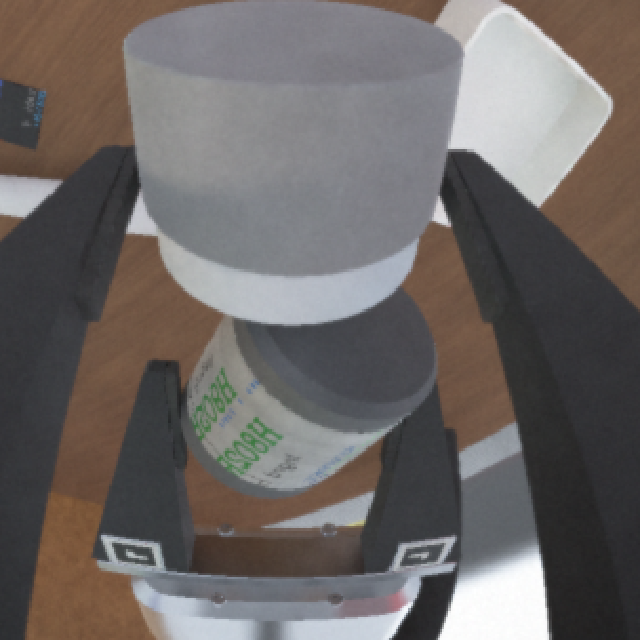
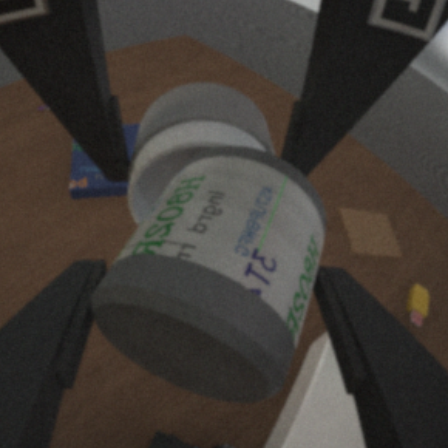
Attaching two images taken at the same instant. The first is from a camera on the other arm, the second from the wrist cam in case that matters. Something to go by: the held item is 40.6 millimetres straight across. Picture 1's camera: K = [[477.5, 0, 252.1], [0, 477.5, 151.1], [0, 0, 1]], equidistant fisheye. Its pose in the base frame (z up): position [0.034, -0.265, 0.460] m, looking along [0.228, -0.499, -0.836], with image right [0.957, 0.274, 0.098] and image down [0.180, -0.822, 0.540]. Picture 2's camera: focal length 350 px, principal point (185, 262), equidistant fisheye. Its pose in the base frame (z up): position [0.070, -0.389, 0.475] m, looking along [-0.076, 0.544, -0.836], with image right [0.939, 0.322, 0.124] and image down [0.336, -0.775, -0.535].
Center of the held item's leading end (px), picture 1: (352, 316)
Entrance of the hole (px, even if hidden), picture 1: (288, 229)
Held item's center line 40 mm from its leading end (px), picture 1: (266, 416)
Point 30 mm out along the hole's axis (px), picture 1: (282, 336)
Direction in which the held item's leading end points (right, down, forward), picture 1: [0.36, -0.81, -0.47]
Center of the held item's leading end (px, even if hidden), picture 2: (249, 209)
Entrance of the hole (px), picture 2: (203, 205)
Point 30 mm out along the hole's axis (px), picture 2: (202, 289)
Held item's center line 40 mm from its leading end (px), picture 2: (186, 342)
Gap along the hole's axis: 11.8 mm
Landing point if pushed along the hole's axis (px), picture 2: (246, 180)
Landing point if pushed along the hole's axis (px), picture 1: (360, 268)

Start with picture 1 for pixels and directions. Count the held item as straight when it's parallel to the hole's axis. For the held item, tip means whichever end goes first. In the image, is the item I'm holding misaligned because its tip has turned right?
Yes

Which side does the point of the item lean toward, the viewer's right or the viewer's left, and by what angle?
The viewer's right, 22°

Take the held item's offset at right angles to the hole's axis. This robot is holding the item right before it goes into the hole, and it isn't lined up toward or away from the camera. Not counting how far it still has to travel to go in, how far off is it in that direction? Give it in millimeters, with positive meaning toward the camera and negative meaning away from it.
+8.6 mm

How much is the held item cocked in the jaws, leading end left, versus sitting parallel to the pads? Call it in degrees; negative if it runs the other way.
-22
